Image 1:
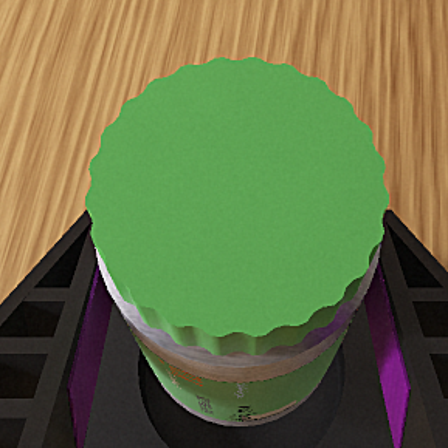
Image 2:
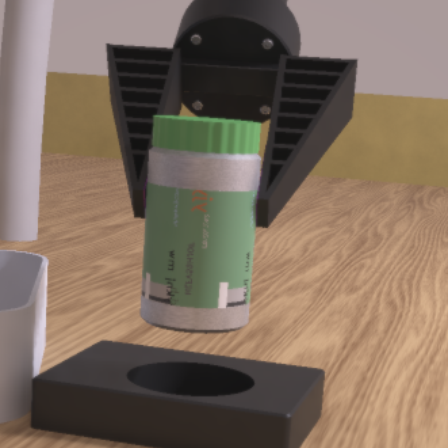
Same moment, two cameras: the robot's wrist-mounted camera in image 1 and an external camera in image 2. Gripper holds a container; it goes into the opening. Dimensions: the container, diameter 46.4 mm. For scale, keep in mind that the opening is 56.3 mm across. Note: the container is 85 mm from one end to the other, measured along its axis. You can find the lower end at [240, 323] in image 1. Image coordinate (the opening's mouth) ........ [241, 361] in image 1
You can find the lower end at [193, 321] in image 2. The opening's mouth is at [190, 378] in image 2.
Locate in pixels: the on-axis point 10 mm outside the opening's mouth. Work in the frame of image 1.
[241, 354]
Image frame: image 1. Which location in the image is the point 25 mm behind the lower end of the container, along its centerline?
[239, 295]
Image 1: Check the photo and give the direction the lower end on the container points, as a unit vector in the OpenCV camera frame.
[0.01, 0.53, 0.85]
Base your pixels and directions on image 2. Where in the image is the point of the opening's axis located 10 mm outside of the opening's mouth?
[192, 356]
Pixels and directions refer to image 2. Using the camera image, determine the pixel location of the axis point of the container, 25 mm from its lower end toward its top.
[197, 264]
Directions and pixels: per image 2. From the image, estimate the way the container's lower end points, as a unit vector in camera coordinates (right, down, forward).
[-0.07, 0.97, 0.23]
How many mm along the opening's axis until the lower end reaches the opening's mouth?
26.1 mm
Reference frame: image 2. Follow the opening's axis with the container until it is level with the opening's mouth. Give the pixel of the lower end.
[190, 380]
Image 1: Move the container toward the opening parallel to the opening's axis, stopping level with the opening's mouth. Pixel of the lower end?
[240, 346]
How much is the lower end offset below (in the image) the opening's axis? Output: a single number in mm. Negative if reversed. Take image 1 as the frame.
-4.1
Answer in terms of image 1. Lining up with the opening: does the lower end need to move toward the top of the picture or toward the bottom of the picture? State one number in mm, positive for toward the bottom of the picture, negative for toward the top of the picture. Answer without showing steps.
4.1
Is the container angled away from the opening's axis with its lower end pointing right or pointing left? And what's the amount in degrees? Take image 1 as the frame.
0°
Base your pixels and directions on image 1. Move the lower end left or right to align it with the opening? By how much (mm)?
0.3 mm right
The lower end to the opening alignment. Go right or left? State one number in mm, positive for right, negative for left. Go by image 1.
0.3
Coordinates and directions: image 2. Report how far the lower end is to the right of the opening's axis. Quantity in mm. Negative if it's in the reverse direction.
-0.2
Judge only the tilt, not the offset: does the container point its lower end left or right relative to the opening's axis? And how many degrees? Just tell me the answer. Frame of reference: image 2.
0°
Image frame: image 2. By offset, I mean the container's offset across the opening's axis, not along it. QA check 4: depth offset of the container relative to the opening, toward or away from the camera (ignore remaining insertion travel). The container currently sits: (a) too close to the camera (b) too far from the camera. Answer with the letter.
a
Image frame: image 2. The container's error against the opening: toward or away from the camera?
Toward
